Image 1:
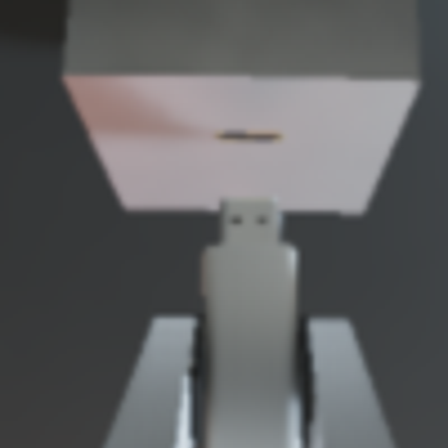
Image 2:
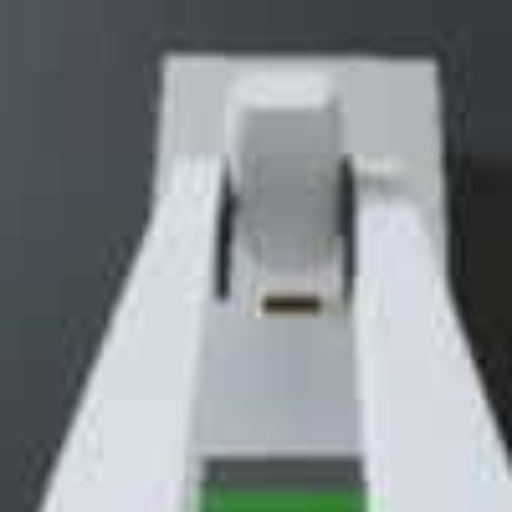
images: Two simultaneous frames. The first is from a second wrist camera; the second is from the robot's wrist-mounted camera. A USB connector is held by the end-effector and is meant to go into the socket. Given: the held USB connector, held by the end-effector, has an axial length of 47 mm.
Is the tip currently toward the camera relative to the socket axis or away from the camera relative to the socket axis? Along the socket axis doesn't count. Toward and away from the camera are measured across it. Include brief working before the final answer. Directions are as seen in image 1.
Image 1: tip at (249, 198), socket at (249, 136)
Image 2: tip at (291, 271), socket at (291, 305)
Let g be the gap along the axis, d the offset away from image 1's camera, and s the offset to the right in image 1
s ≈ 0.1 mm
In image 1 it looks 8.8 mm out along the axis: 0.95 g + 0.32 d = 8.8
In image 2 it looks 4.6 mm out along the axis: 0.33 g + 0.94 d - 0.01 s = 4.6
Solving: g = 8.6 mm, d = 1.9 mm
Answer: Away
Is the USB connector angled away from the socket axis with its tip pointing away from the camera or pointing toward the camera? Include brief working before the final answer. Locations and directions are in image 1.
If it were straight, the USB connector would be seen about 75° from end-on
It's seen about 77° from end-on
Its rear end leans 77 - 75 = 2° away from the camera, so its tip points toward the camera
Answer: Toward
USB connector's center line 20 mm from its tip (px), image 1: (251, 341)
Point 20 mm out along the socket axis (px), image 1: (246, 275)
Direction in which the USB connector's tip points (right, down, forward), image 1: [-0.02, -0.99, 0.13]
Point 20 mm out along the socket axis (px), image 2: (293, 253)
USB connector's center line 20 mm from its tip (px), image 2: (287, 206)
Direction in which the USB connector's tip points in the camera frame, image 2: [0.00, 0.51, 0.86]
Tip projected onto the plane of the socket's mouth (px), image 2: (291, 293)
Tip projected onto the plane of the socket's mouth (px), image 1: (250, 140)
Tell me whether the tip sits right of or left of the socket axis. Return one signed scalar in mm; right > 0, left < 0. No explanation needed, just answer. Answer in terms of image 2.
-0.1
